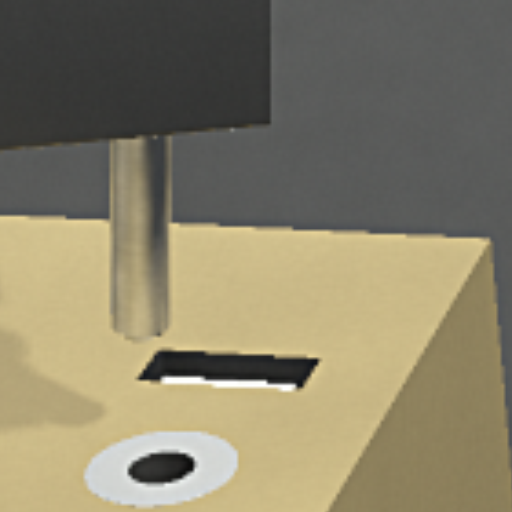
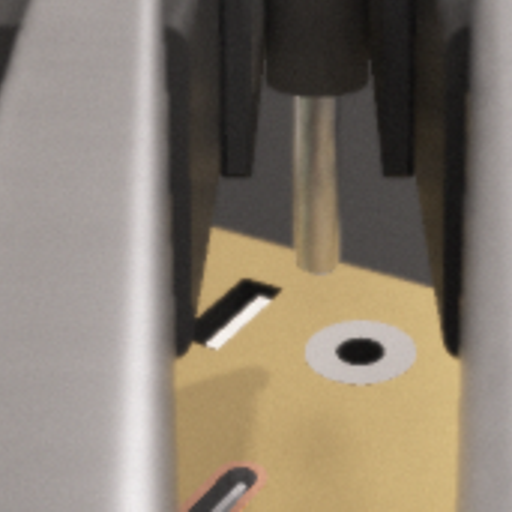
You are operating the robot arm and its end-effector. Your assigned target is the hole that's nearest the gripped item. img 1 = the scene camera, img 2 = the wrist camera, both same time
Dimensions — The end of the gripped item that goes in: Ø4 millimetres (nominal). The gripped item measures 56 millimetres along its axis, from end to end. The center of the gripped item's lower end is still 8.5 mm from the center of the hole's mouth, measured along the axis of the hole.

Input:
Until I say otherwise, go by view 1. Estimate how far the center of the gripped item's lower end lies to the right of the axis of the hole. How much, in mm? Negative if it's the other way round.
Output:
0
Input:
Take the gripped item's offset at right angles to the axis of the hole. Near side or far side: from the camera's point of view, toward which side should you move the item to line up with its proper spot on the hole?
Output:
Near side
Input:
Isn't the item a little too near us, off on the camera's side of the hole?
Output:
No
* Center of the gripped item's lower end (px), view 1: [140, 332]
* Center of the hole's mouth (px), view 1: [161, 468]
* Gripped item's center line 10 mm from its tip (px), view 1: [140, 198]
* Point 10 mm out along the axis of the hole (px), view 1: [145, 336]
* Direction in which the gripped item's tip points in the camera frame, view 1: [-0.05, 0.91, 0.40]
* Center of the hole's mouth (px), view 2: [360, 351]
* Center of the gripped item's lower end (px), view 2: [317, 269]
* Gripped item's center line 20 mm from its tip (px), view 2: [317, 59]
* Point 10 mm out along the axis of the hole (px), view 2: [359, 255]
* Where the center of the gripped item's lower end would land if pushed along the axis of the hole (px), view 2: [319, 351]
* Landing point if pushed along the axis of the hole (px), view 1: [154, 442]
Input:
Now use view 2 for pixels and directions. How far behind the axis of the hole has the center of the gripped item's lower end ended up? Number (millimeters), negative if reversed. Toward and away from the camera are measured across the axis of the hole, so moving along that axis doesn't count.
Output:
0
